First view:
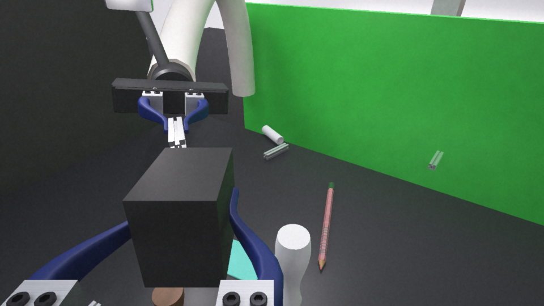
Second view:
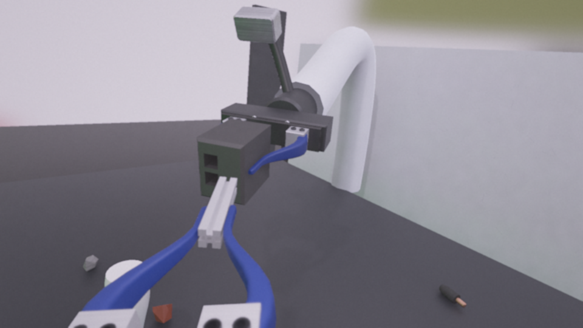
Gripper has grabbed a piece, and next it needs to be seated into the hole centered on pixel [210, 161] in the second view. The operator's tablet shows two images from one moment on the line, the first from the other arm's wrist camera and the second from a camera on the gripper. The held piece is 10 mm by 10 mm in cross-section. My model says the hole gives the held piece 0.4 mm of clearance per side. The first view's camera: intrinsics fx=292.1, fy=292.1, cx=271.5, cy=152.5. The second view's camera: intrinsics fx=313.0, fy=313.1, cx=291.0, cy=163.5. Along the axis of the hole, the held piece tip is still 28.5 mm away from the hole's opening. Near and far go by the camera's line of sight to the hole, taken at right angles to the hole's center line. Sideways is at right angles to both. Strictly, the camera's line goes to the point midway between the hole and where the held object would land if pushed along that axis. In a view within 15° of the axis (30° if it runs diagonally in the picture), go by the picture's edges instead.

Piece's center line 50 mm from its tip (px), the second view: (209, 238)
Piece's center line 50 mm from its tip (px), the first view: (176, 123)
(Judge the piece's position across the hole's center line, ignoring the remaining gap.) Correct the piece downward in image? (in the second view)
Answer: No
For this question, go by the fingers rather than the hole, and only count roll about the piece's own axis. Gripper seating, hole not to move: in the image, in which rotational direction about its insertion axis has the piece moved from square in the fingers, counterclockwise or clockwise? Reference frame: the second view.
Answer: Clockwise
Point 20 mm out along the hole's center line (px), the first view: (220, 156)
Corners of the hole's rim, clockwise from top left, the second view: (203, 153), (217, 155), (217, 169), (204, 167)
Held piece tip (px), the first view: (178, 147)
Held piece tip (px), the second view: (228, 184)
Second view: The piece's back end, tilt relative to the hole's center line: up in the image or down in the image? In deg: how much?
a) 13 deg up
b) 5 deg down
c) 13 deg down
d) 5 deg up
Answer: c
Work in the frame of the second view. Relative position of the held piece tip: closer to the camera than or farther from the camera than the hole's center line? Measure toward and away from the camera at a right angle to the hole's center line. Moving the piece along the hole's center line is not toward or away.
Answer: Closer
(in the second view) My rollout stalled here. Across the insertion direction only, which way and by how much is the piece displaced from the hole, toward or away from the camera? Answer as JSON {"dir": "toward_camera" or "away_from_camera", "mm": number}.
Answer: {"dir": "toward_camera", "mm": 22}
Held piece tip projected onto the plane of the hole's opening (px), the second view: (248, 166)
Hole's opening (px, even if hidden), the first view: (214, 171)
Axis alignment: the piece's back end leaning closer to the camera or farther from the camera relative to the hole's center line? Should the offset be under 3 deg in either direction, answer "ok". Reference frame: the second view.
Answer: Closer
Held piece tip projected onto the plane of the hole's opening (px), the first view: (163, 168)
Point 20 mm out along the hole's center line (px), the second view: (194, 173)
